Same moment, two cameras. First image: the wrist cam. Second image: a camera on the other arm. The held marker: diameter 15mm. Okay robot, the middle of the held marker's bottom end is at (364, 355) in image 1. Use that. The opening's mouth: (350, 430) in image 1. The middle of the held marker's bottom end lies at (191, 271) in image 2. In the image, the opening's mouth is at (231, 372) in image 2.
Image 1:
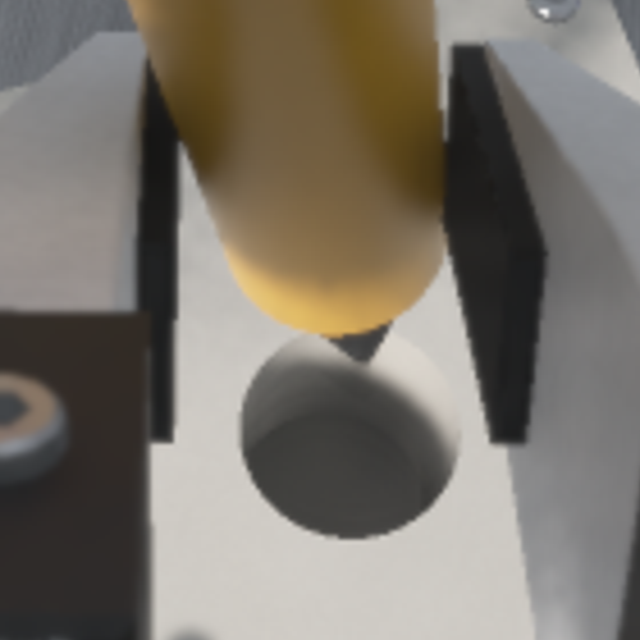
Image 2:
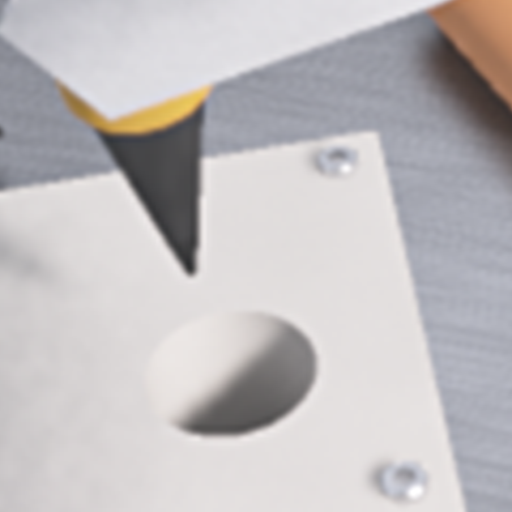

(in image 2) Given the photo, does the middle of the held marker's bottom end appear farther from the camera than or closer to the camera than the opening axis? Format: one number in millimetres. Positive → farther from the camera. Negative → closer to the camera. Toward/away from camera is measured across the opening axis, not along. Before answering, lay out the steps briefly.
Image 2: leading end at (191, 271), opening at (231, 372)
Image 1: leading end at (364, 355), opening at (350, 430)
Let g be the gap along the axis, d the offset away from image 2's camera, and s the offset to the right in image 2
s ≈ -2.0 mm
In image 2 it looks 11.4 mm out along the axis: 0.7 g + 0.71 d = 11.4
In image 1 it looks -0.7 mm across the axis (right is positive): 0.8 d + 0.61 s = -0.7
Solving: g = 15.6 mm, d = 0.6 mm
So: 0.6
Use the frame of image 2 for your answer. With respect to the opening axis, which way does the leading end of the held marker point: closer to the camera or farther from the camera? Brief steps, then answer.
Leading end at (191, 271)
20 mm back along its center line: (157, 147)
If it were straight, that would be at (161, 127)
The difference has a component of 17.8 px closer to the camera
At about 6.36 px/mm, that's 17.8 / 6.36 = 2.8 mm
Its tail end leans asin(2.8 / 20) = 8° that way, so its leading end points farther from the camera
So: farther
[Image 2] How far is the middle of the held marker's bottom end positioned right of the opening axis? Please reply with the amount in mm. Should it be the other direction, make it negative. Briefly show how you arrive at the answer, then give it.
Leading end at (191, 271), opening at (231, 372)
Gap along the axis ≈ 15.5 mm
Pushed straight in, it lands at (212, 371)
Its miss has a component of 18.5 px left
Scale that way ≈ 9.05 px/mm
Offset = 18.5 / 9.05 = 2.0 mm
So: -2.0
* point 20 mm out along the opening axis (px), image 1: (370, 364)
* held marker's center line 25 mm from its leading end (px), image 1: (342, 254)
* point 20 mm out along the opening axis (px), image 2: (205, 241)
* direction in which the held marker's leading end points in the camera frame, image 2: [0.06, 0.62, 0.78]
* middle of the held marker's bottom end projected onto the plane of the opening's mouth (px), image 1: (349, 406)
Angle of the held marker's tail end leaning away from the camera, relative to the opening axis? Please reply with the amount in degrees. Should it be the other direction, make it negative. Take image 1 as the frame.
-3
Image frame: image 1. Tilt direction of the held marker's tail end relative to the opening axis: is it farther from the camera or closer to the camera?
closer
